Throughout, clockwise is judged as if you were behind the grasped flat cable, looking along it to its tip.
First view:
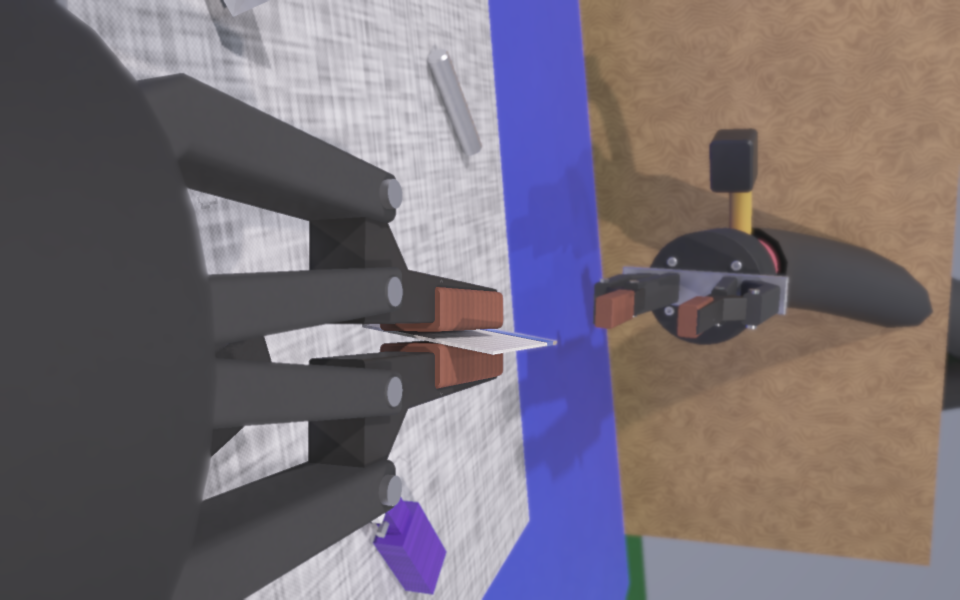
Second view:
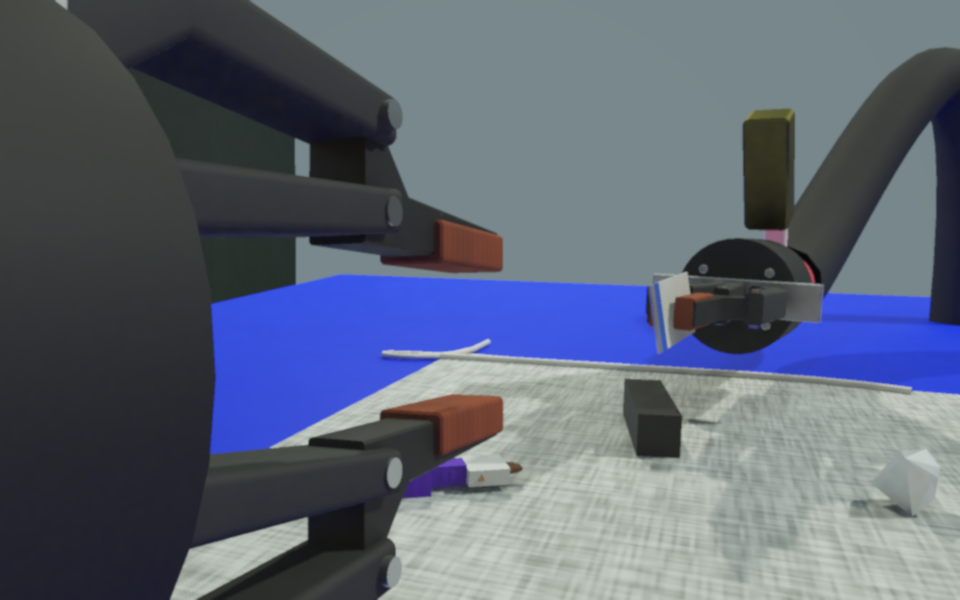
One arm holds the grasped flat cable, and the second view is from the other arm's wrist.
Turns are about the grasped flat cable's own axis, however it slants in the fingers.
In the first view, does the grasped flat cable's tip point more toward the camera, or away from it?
away
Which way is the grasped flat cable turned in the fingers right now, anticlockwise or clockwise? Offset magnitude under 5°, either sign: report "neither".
clockwise
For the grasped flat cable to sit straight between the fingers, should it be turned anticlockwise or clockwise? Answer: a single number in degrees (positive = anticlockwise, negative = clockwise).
+10
